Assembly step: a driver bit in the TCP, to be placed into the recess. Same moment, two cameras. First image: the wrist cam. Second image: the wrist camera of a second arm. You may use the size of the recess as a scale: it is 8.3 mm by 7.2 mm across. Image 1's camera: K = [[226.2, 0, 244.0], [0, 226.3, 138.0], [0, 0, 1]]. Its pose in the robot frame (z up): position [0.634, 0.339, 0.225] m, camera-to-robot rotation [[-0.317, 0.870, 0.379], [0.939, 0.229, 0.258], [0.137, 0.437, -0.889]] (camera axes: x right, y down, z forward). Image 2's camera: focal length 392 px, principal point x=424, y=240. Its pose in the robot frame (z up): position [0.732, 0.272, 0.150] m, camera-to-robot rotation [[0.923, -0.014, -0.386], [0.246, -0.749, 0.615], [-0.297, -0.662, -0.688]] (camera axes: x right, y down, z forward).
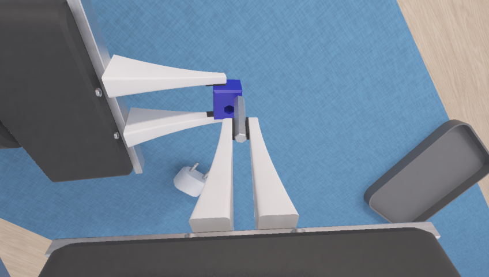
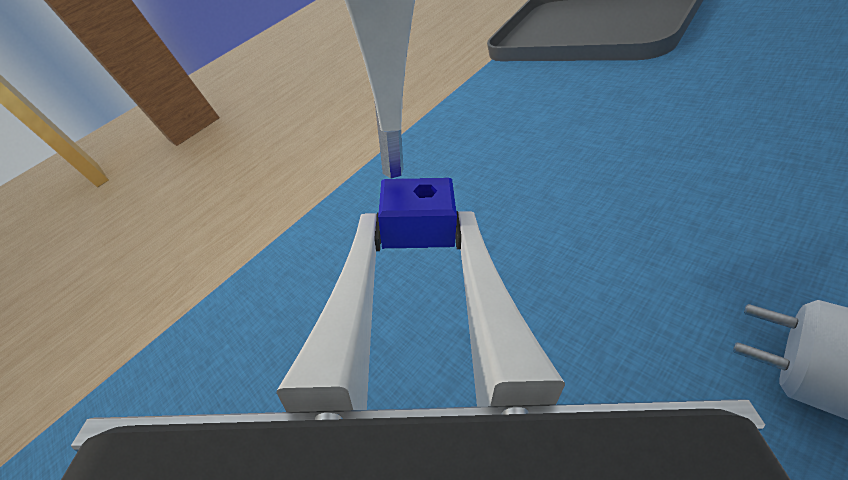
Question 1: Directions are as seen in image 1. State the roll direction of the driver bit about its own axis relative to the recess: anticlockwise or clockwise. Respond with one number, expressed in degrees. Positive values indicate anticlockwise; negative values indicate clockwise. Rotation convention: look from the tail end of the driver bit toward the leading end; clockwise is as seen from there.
19

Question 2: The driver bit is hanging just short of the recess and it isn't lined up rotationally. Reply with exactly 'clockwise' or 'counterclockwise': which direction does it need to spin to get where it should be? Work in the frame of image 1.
clockwise

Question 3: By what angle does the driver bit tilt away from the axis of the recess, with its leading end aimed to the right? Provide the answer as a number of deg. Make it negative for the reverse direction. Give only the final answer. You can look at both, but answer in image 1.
5

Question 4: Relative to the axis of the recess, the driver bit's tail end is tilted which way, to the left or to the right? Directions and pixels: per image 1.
left

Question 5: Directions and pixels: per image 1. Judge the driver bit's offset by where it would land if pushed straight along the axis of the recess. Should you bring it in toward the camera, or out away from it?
Out away from it

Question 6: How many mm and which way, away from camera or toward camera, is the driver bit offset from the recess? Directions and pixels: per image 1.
9.4 mm toward the camera.
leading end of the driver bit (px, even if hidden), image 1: x=239, y=99
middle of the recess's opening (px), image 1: x=229, y=109
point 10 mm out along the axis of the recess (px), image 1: x=230, y=118
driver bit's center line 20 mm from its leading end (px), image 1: x=240, y=117
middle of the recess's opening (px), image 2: x=425, y=191
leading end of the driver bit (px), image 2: x=393, y=172
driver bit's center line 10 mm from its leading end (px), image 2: x=391, y=148
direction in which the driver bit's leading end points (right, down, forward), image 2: [0.01, 0.64, 0.77]
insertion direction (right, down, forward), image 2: [0.01, 0.71, 0.71]
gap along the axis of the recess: 3.4 mm
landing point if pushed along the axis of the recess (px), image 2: x=393, y=180
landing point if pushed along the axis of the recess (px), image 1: x=238, y=96

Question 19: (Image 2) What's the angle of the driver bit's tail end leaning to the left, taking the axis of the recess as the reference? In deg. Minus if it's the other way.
0

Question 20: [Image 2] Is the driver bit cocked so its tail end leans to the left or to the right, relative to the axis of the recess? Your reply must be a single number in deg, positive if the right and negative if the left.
0
